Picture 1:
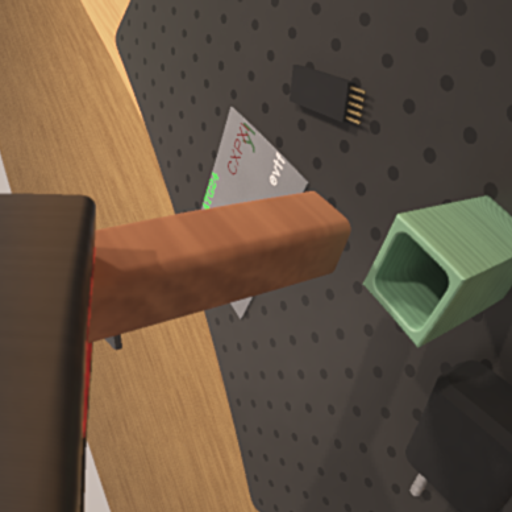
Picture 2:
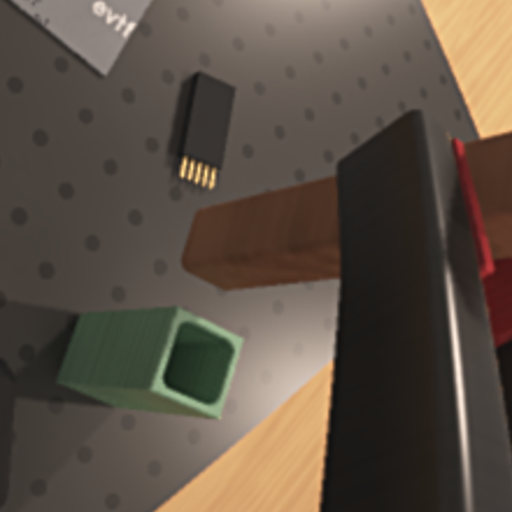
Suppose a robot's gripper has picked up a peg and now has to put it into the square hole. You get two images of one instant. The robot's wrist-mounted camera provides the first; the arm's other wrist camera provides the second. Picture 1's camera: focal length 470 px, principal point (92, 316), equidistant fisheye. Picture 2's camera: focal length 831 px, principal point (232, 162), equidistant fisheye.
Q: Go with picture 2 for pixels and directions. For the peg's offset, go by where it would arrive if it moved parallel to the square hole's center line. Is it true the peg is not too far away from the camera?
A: No
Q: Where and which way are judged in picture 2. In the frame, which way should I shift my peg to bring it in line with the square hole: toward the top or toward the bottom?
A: bottom
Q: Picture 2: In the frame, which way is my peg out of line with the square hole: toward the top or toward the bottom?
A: top
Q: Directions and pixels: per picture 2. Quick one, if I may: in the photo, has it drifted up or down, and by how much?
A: Up, 24 mm
